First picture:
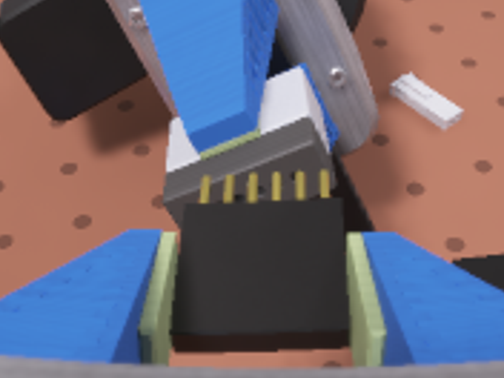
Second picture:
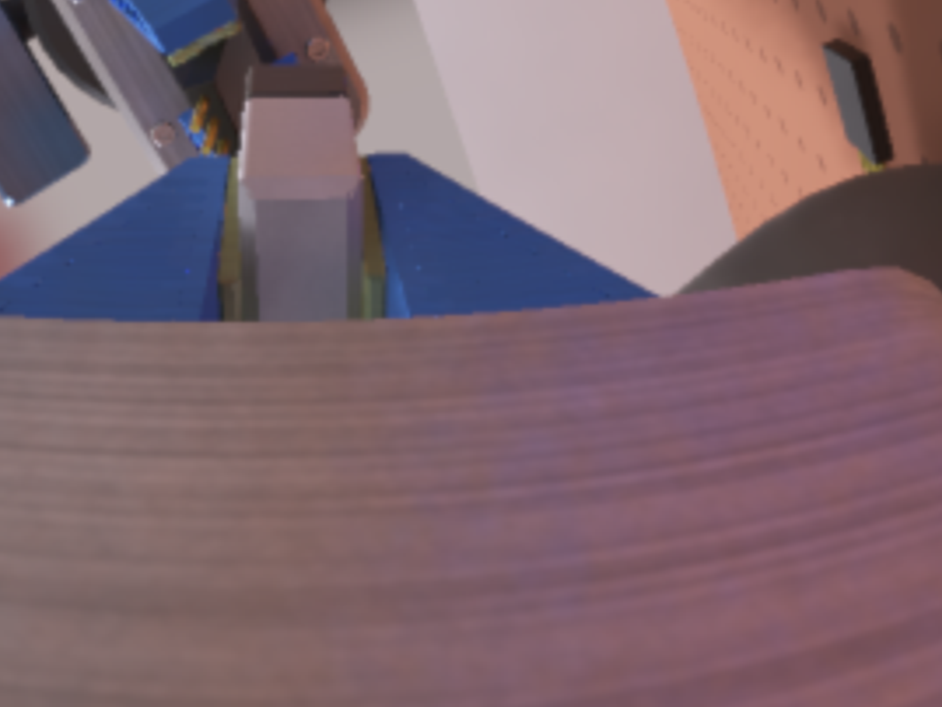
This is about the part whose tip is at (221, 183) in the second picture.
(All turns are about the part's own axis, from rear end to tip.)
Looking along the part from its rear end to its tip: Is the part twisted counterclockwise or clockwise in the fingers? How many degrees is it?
5° counterclockwise
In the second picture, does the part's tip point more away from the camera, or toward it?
Toward
